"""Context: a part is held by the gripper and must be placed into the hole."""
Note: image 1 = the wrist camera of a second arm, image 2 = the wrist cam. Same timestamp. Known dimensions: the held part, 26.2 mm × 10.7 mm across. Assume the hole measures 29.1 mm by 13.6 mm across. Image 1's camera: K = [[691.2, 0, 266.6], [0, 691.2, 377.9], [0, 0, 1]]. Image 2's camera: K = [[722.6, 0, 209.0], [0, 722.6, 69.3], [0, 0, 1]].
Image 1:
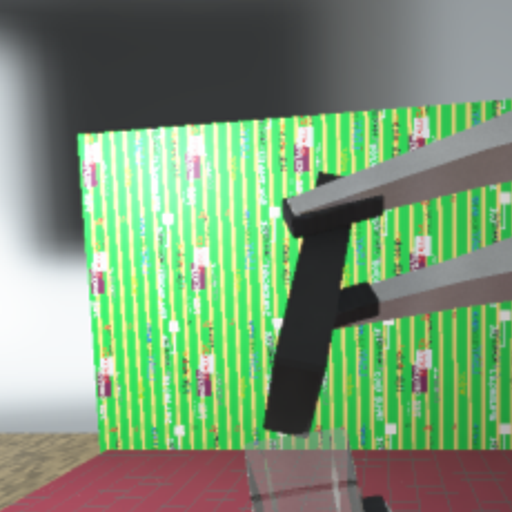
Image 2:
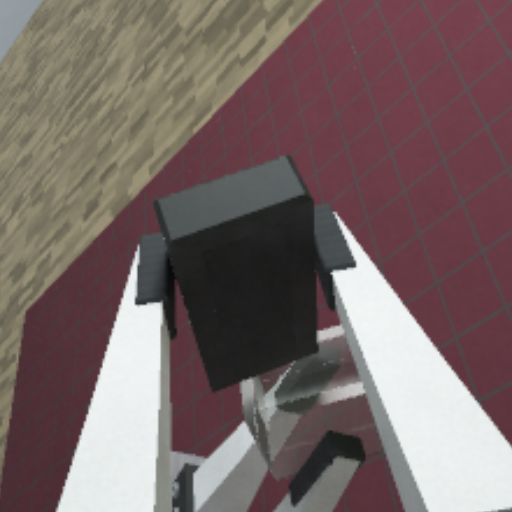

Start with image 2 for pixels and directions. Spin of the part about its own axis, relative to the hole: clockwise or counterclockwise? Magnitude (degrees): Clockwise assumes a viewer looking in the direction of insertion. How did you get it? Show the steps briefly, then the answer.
Across its tip, its midline runs from (210, 371) to (305, 335)
Matched to the hole, that would run from (208, 361) to (308, 344)
So it's rolled about 11° counterclockwise
So: 11° counterclockwise
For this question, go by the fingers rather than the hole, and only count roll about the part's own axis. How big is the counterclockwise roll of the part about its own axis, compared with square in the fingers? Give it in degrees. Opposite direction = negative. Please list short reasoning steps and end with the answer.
Across its tip, its midline runs from (210, 371) to (305, 335)
Square in the fingers, that would run from (208, 361) to (308, 344)
So it's rolled about 11° counterclockwise
So: 11
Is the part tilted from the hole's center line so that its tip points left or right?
left
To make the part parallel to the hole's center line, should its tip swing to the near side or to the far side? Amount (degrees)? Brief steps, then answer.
Tip at (258, 352)
50 mm back along its center line: (238, 242)
If it were straight, that would be at (185, 195)
The difference has a component of 51.9 px to the near side
At about 3.19 px/mm, that's 51.9 / 3.19 = 16.3 mm
Its back end leans asin(16.3 / 50) = 19° that way, so its tip points to the far side
So: 19° to the near side
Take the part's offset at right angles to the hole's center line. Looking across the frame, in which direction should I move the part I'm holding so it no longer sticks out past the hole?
To the right.
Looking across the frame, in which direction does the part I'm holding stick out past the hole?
To the left.
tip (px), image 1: (291, 403)
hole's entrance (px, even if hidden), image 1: (300, 468)
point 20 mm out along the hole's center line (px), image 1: (287, 389)
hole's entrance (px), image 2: (311, 368)
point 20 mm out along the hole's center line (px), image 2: (288, 313)
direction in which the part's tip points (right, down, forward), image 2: [0.12, 0.69, 0.71]
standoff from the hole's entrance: 10.9 mm
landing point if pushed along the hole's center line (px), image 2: (271, 381)
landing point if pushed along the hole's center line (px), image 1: (299, 450)
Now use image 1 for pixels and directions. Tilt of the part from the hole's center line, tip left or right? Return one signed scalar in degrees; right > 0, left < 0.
-17
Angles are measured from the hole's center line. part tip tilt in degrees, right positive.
-17
